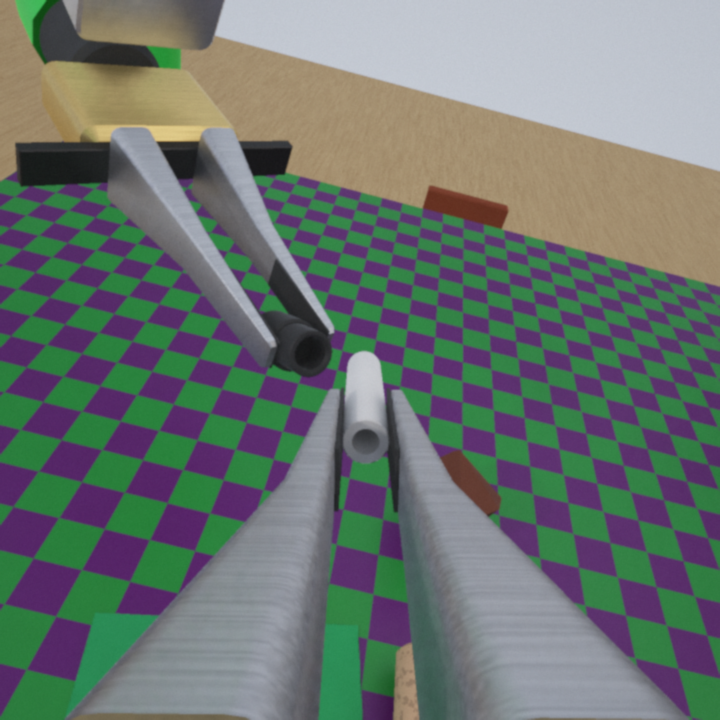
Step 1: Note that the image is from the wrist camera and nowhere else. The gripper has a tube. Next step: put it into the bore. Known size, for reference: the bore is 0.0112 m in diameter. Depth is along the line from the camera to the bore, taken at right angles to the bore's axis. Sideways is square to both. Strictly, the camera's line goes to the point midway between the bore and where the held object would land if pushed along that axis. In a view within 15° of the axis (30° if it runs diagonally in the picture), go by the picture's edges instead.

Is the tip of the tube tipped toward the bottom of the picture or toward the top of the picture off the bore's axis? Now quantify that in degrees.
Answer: 14° up
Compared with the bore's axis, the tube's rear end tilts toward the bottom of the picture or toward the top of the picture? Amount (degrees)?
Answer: 14° down
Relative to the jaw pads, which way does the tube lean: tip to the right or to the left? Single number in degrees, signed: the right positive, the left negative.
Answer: 0
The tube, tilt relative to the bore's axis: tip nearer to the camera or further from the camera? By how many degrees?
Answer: 28° further
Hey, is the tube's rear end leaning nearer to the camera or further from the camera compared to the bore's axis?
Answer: Nearer
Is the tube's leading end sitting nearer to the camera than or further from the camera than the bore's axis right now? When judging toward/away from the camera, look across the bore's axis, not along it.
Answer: Further
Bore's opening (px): [311, 354]
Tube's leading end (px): [364, 367]
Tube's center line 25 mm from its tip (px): [364, 390]
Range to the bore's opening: 20.2 cm
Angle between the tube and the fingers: 0°
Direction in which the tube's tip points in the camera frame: [0.00, -0.23, 0.97]
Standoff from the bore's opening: 15.2 mm
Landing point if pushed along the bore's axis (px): [341, 356]
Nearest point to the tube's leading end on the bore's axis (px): [333, 364]
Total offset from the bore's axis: 11.4 mm
